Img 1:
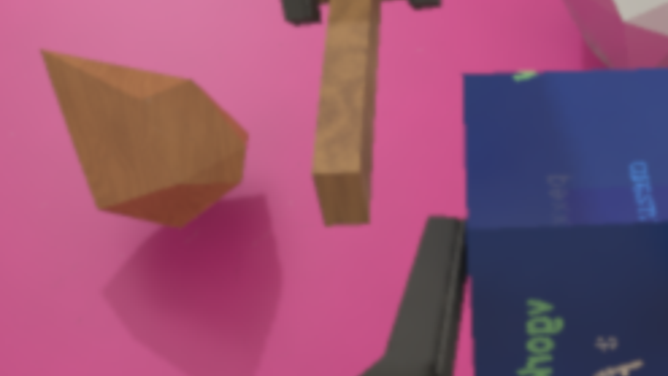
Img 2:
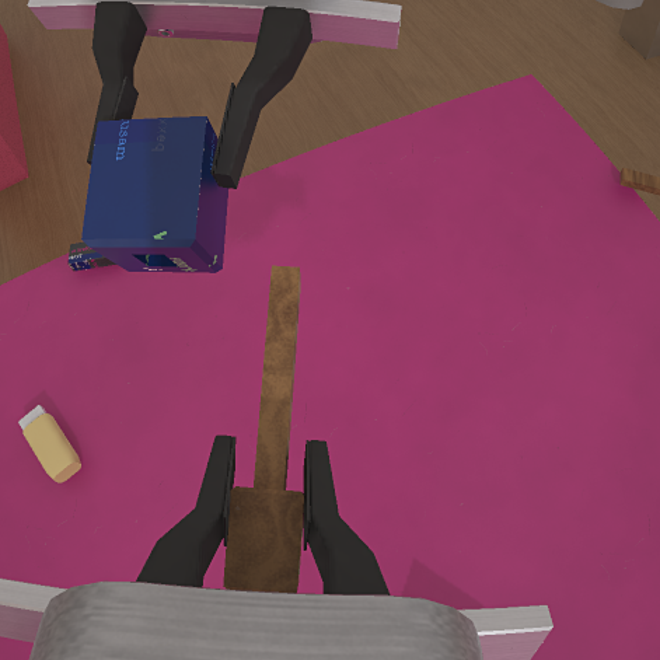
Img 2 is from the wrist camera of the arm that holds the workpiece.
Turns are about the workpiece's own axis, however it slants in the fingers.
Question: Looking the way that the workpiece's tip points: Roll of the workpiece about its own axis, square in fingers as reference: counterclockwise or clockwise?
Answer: counterclockwise
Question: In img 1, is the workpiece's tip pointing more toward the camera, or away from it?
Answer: toward
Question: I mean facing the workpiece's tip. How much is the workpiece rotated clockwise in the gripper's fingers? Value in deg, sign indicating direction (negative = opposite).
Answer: 4
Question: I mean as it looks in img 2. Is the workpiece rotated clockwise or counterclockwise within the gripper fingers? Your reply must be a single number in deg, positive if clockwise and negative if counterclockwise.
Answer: -4
